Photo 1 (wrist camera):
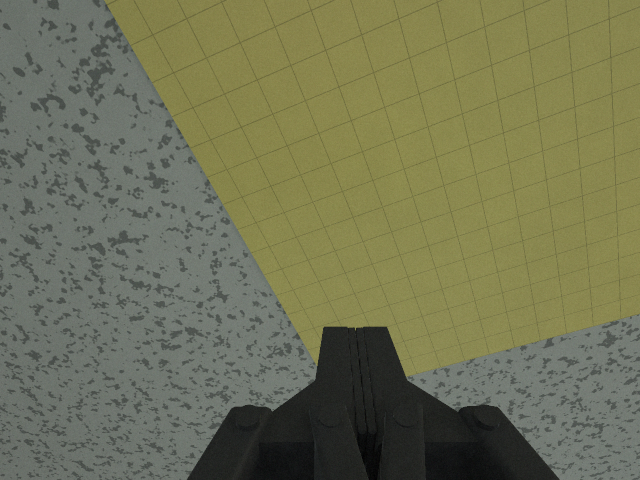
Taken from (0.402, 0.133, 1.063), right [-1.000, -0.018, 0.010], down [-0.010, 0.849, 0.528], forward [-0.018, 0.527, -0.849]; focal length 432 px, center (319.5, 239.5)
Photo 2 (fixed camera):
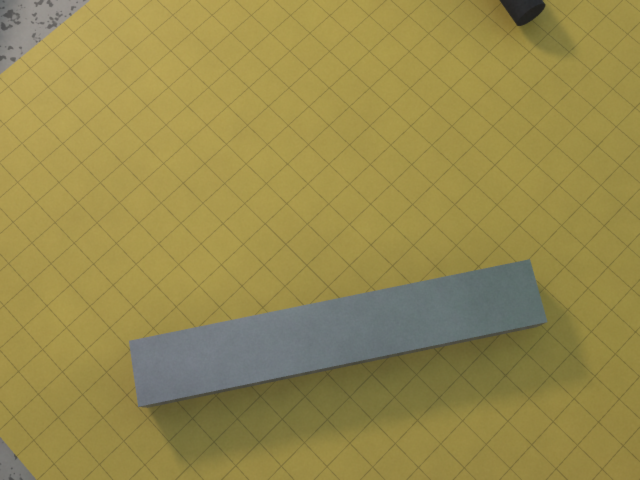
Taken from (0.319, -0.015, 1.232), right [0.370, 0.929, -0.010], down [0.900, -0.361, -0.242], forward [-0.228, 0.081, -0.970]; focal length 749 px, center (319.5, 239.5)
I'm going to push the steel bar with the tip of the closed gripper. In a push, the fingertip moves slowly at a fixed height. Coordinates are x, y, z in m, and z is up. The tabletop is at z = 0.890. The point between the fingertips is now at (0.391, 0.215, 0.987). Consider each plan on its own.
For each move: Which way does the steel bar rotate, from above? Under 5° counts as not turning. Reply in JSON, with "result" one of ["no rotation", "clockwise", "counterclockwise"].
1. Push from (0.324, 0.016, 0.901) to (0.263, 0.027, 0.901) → {"result": "counterclockwise"}
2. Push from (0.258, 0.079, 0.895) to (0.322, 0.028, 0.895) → {"result": "clockwise"}
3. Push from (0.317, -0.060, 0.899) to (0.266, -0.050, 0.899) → {"result": "clockwise"}
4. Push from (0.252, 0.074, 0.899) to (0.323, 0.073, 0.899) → {"result": "clockwise"}
